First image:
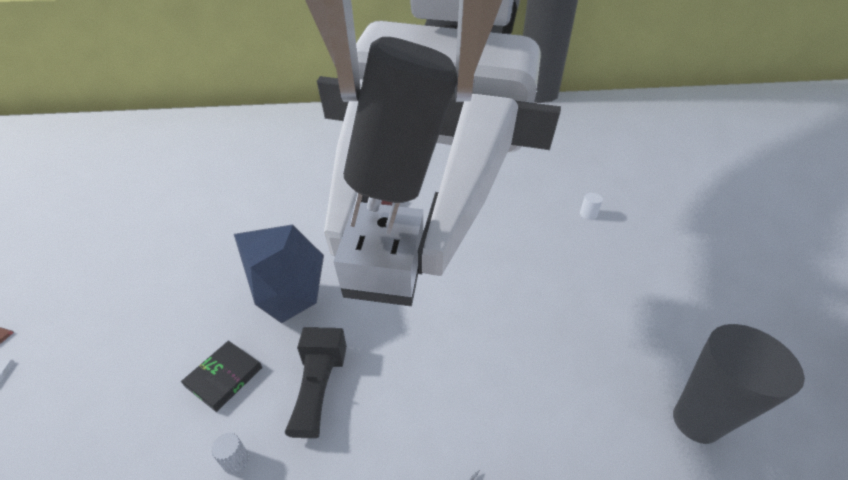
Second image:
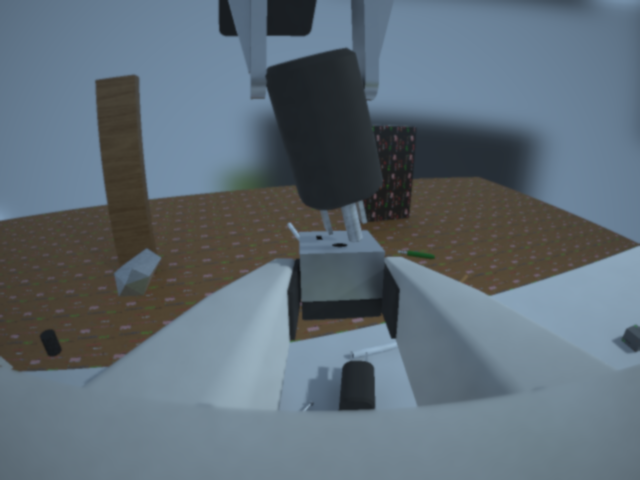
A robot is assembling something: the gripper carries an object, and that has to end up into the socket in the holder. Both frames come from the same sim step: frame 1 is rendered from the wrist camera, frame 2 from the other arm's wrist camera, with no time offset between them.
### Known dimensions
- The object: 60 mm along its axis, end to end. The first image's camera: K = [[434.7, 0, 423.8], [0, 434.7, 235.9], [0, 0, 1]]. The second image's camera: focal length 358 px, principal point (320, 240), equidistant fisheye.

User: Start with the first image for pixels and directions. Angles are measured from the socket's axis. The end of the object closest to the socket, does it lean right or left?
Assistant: It leans left.

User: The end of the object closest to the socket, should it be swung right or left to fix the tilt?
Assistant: It should be swung right.

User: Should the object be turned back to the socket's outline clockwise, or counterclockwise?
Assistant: clockwise

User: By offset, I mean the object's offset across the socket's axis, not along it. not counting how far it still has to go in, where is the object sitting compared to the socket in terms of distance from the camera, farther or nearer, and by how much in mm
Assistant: farther, 4.8 mm

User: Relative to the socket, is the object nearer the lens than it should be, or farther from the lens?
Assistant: Farther

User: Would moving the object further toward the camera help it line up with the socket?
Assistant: Yes

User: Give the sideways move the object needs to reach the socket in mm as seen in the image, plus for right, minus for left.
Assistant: +2.6 mm

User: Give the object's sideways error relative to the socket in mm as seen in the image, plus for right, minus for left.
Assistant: -2.6 mm

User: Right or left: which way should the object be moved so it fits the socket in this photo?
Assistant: right

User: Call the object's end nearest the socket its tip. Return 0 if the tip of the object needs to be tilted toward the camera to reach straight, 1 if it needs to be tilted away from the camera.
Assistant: 1

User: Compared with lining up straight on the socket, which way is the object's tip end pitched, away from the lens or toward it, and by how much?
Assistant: Toward the lens, 10°

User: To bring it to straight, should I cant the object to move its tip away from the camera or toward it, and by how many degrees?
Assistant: Tip away from the camera, 10°
